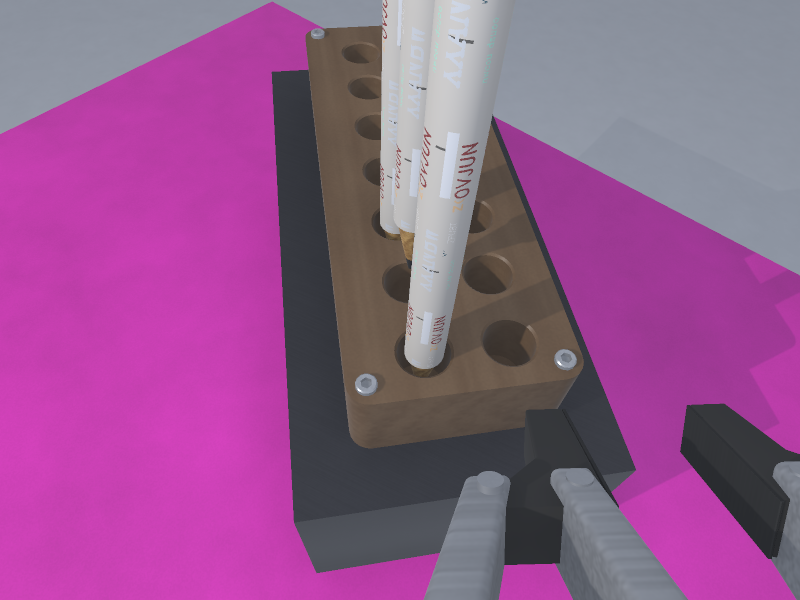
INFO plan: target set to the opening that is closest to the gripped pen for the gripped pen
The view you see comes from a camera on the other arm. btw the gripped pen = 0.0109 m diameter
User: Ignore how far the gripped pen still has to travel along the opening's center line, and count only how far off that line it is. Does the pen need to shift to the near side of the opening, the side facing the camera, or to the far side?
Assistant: near
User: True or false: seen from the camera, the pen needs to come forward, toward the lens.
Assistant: True
